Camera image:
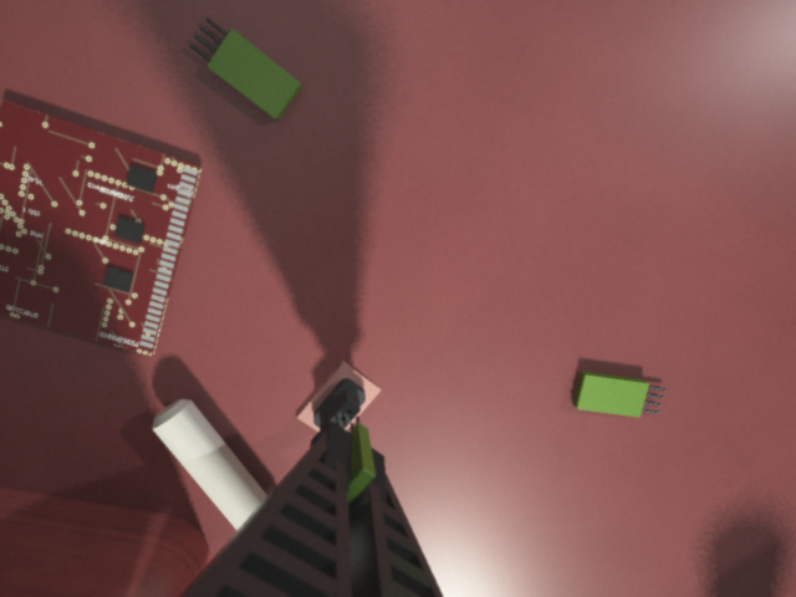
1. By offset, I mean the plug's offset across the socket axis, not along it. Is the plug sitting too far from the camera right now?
Yes
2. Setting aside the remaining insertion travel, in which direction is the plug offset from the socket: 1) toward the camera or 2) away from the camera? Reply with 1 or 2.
2
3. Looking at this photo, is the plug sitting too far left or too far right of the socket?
It's sitting too far right.
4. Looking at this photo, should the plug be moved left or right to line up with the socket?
It should be moved left.
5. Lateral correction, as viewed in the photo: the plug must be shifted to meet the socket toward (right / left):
Left
